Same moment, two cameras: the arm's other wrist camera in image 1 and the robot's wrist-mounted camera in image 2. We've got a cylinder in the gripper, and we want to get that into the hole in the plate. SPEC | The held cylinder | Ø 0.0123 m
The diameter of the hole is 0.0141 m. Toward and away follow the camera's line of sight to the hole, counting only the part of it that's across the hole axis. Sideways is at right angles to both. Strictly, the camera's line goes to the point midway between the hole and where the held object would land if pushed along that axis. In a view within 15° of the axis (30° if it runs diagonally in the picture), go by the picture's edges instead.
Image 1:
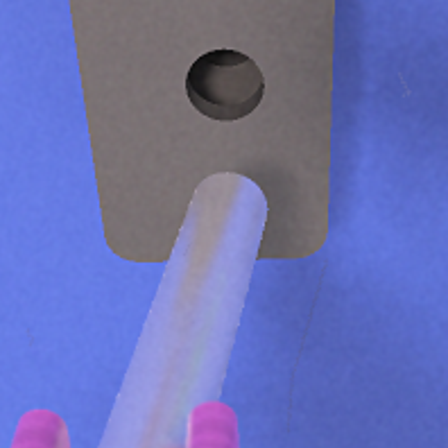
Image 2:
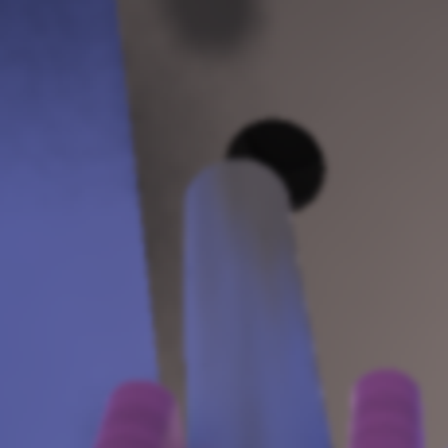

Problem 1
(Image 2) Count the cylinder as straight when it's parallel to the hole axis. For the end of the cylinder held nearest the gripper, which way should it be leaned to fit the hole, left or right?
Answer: left
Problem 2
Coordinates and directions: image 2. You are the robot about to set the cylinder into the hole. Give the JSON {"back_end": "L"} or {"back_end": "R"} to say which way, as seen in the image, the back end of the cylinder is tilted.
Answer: {"back_end": "R"}
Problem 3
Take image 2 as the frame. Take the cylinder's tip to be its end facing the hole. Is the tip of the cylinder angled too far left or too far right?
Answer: Too far left
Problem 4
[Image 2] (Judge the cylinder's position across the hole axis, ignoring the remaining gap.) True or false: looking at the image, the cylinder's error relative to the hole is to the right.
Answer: False
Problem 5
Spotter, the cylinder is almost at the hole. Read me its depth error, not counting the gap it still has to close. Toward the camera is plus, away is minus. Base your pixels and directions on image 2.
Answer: +3.5 mm
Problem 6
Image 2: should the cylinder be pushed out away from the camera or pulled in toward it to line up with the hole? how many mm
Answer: pushed out away from the camera, 3.5 mm
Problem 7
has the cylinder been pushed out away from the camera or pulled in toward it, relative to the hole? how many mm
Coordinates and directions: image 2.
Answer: pulled in toward the camera, 3.5 mm
